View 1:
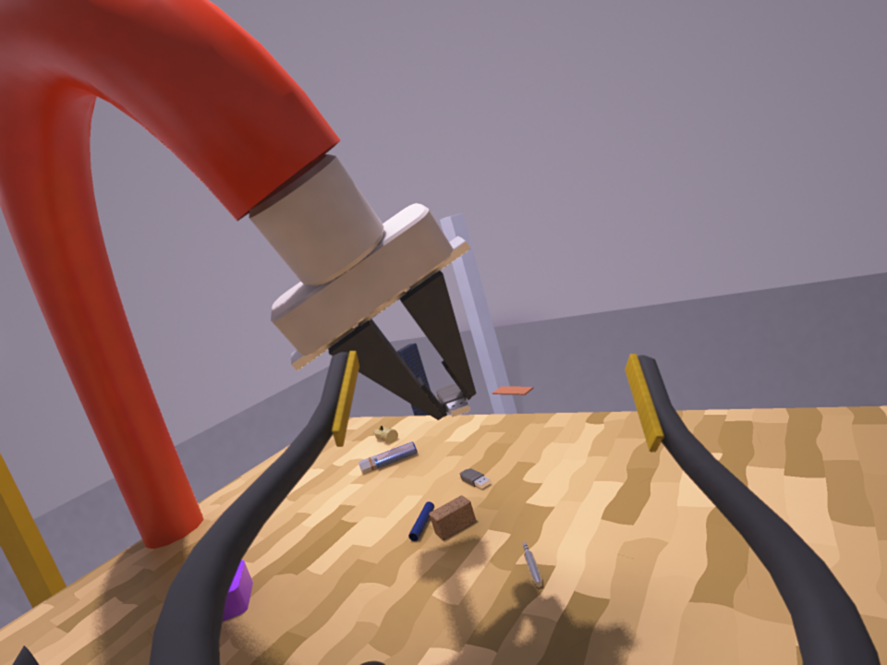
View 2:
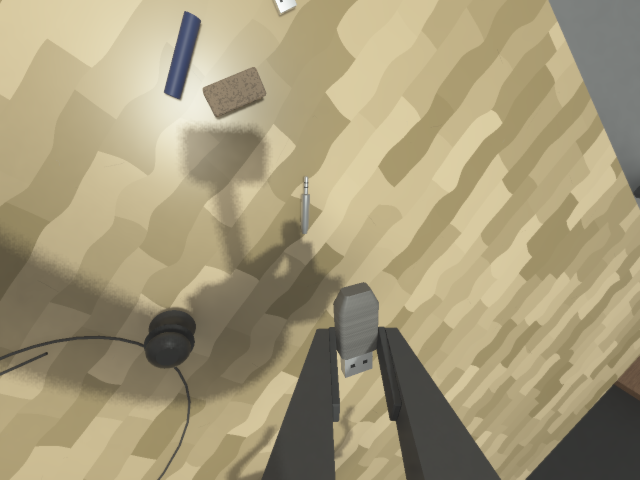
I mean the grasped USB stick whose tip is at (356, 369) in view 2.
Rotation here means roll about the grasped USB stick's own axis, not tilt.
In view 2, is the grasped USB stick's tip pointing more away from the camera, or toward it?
away

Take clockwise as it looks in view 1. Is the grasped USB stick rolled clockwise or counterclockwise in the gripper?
clockwise
